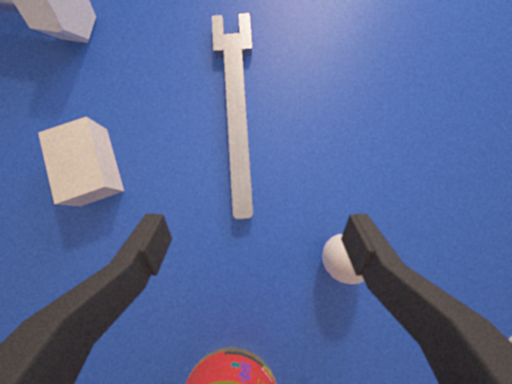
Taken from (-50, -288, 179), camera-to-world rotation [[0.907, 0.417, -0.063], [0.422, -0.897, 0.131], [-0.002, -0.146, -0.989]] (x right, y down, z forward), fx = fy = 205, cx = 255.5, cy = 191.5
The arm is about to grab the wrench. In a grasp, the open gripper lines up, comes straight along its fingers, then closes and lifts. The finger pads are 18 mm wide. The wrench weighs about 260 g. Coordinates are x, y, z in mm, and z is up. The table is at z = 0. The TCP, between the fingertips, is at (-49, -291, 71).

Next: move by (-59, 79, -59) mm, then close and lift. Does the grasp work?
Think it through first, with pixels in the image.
Open fingertips: (181, 113) and (285, 113)
Their height above the table: 12 mm
Way in: clear.
The fingers overlap it by 6 mm from their tips.
Width at the pads: 15 mm
Once gripped, the pads press on it head-on.
Weight: about 260 g
Center of mass: (236, 102)
The pads can hold that.
Answer: Yes
